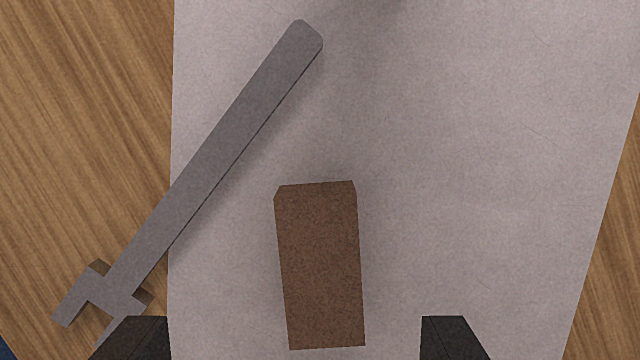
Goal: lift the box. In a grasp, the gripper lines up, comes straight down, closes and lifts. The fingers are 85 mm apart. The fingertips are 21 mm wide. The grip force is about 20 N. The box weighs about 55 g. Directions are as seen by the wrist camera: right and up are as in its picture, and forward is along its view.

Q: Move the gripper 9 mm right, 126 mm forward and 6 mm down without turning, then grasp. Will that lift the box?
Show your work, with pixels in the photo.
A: Open fingertips: (258, 271) and (383, 270)
Their height above the table: 33 mm
Way in: clear.
The fingers overlap it by 4 mm from their tips.
Width at the pads: 54 mm
Once gripped, the pads press on it head-on.
Weight: about 55 g
Center of mass: (321, 263), 1 mm horizontally from the middle of where it's gripped
The pads can hold that.
Answer: Yes.
